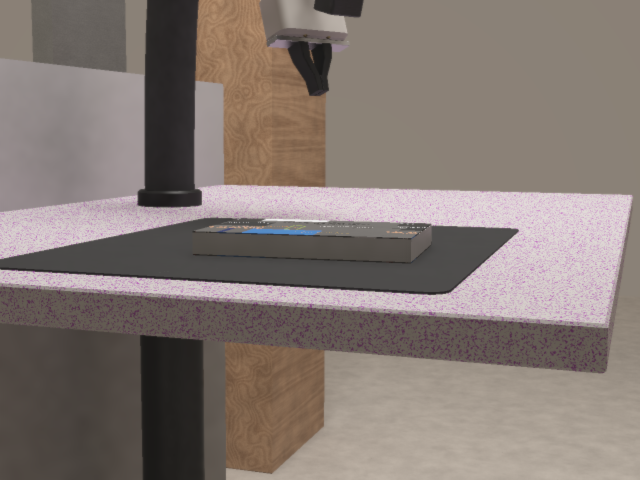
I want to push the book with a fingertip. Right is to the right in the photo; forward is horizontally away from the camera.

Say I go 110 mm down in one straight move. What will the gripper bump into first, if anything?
Nothing
